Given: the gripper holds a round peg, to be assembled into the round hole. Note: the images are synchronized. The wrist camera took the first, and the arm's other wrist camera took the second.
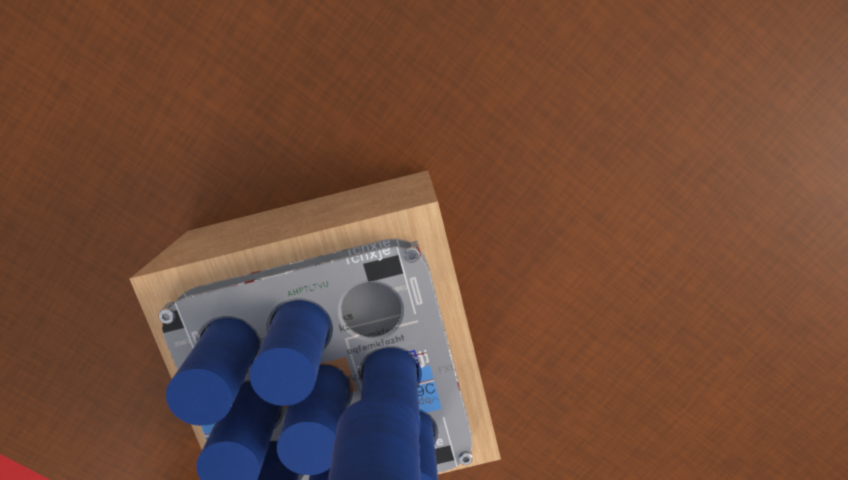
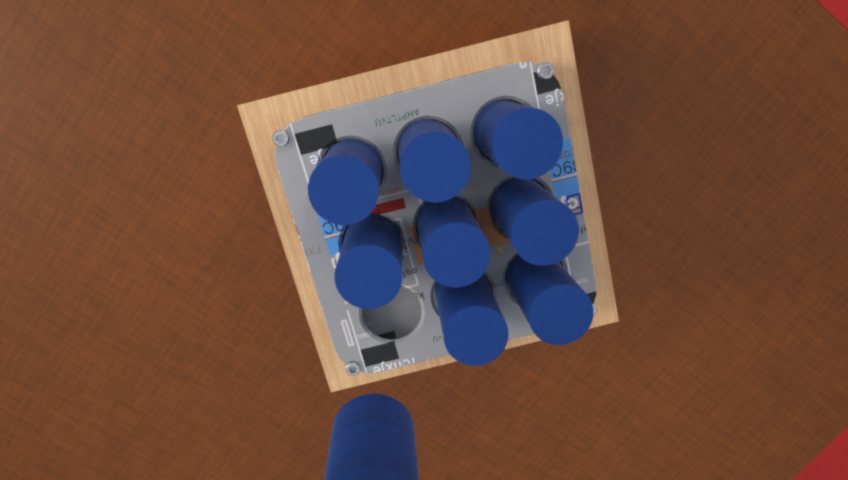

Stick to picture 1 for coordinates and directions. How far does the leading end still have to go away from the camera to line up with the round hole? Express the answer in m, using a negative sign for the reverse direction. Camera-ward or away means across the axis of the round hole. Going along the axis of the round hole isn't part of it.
0.0005
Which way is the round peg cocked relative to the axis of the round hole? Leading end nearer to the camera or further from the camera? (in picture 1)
Nearer
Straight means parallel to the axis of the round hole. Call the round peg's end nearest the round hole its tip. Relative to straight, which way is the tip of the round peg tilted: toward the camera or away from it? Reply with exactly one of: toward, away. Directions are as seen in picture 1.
toward
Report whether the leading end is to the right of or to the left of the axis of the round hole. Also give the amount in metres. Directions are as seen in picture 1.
0.0051 m right
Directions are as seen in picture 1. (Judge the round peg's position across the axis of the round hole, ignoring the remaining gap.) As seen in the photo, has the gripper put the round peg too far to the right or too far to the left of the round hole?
It has put it too far to the right.
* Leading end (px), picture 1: (377, 431)
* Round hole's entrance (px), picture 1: (371, 311)
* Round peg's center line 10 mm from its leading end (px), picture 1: (376, 454)
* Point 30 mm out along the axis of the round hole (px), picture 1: (368, 342)
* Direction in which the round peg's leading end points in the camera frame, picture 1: [-0.03, -0.34, 0.94]
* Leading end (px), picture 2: (373, 431)
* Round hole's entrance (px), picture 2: (391, 313)
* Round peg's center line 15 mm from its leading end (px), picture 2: (372, 461)
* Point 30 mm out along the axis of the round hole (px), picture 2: (391, 343)
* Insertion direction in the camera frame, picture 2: [-0.05, -0.27, 0.96]
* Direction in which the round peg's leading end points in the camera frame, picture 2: [-0.06, -0.22, 0.97]
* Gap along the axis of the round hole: 0.0883 m
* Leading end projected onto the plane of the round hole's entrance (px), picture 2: (380, 313)
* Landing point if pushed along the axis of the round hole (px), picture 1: (382, 310)
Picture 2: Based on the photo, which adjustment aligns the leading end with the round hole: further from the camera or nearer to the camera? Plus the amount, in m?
0.0003 m nearer
